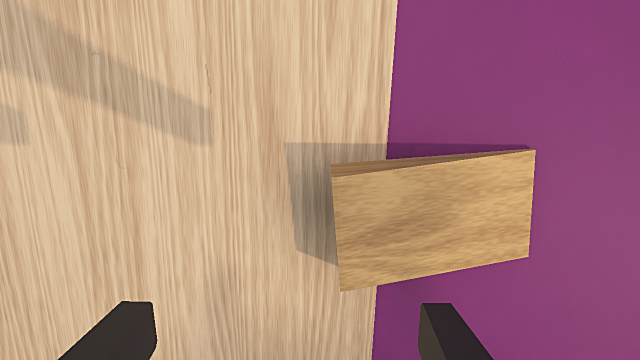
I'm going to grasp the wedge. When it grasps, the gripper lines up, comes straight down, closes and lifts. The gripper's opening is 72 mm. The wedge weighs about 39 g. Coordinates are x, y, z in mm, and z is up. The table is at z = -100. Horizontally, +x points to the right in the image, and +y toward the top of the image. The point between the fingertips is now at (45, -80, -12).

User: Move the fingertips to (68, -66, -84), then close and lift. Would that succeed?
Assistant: No.
